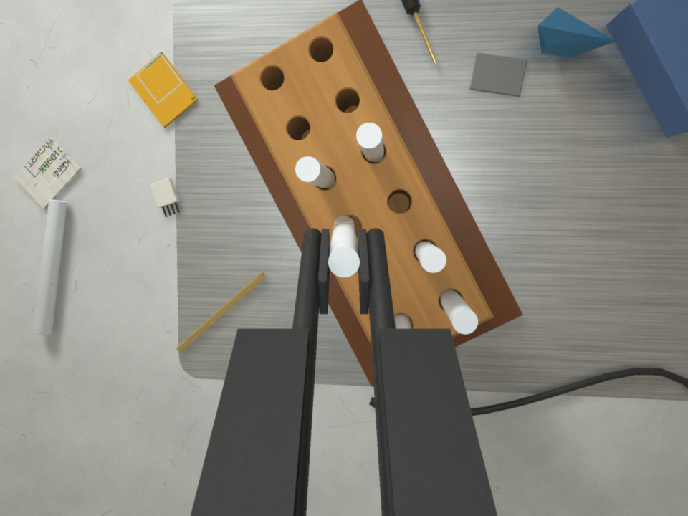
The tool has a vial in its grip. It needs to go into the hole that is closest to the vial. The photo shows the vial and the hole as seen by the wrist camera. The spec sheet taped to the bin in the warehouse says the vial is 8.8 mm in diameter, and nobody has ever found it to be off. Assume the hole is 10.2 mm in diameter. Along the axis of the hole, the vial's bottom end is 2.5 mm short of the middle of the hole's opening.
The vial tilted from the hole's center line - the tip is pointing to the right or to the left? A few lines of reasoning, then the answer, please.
Tip at (344, 225)
50 mm back along its center line: (344, 245)
If it were straight, that would be at (329, 228)
The difference has a component of 14.5 px to the right
At about 3.0 px/mm, that's 14.5 / 3.0 = 4.8 mm
Its rear end leans asin(4.8 / 50) = 6° that way, so its tip points to the left
Answer: Left
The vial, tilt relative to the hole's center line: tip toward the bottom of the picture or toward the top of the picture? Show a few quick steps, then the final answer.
Tip at (344, 225)
50 mm back along its center line: (344, 245)
If it were straight, that would be at (329, 228)
The difference has a component of 17.5 px toward the bottom of the picture
At about 3.02 px/mm, that's 17.5 / 3.02 = 5.8 mm
Its rear end leans asin(5.8 / 50) = 7° that way, so its tip points toward the top of the picture
Answer: Up
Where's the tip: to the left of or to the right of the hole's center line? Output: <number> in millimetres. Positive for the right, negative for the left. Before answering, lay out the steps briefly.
Tip at (344, 225), hole at (350, 227)
Gap along the axis ≈ 2.5 mm
Pushed straight in, it lands at (344, 225)
Its miss has a component of 5.3 px to the left
Scale that way ≈ 2.29 px/mm
Offset = 5.3 / 2.29 = 2.3 mm
Answer: -2.3
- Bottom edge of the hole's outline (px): (350, 239)
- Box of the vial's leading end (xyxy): [334, 216, 353, 234]
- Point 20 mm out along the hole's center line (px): (345, 228)
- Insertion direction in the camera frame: [0.10, -0.08, 0.99]
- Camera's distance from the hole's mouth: 21.6 cm
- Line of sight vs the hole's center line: 5 degrees
